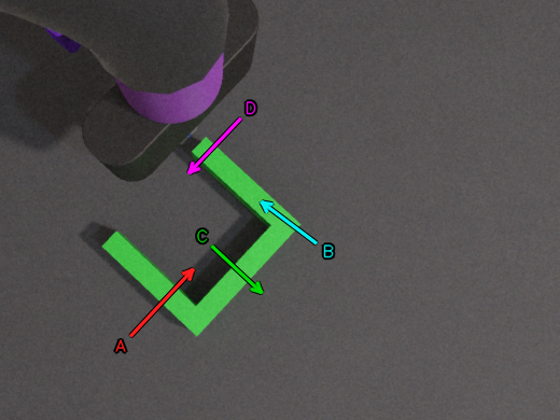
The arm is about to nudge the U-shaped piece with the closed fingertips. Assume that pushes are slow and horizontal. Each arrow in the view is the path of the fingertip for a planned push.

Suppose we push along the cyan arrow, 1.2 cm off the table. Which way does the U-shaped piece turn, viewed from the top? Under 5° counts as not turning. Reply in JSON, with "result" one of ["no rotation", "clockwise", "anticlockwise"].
{"result": "anticlockwise"}
